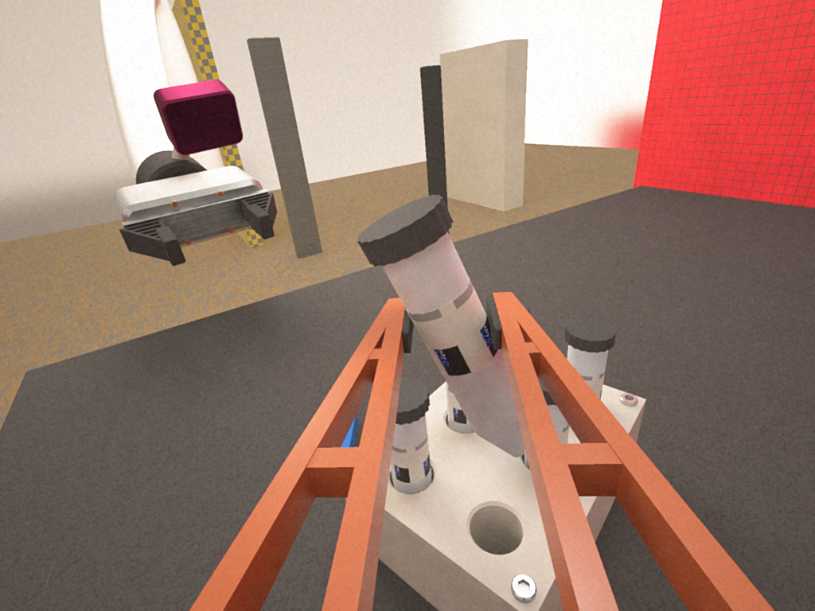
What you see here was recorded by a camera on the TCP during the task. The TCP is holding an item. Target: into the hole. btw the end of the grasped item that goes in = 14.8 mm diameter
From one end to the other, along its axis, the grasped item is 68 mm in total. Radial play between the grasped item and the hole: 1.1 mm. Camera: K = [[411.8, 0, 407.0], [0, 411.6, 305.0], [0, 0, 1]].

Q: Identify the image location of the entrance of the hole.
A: [496, 526]

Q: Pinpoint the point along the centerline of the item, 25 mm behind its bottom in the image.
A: [481, 381]

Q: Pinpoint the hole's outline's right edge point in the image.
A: [523, 531]

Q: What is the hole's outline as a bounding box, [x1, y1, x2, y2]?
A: [469, 503, 523, 553]

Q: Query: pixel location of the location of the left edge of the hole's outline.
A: [469, 523]

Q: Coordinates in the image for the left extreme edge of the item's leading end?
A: [510, 452]

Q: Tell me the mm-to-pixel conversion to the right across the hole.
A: 3.2

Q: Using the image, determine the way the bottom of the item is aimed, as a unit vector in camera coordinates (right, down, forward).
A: [0.44, 0.80, 0.39]

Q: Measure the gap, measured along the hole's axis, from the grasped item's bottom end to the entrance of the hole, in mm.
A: 42.1 mm

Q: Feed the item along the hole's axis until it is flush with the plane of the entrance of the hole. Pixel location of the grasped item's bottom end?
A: [513, 550]

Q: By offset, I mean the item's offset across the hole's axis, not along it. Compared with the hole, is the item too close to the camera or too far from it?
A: Too close

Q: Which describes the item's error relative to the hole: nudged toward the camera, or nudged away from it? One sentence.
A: It's nudged toward the camera.

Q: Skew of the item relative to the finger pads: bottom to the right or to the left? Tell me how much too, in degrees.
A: right, 21°

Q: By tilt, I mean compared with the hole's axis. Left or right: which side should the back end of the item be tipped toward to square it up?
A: Right

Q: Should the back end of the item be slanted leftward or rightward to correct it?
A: It should be slanted rightward.
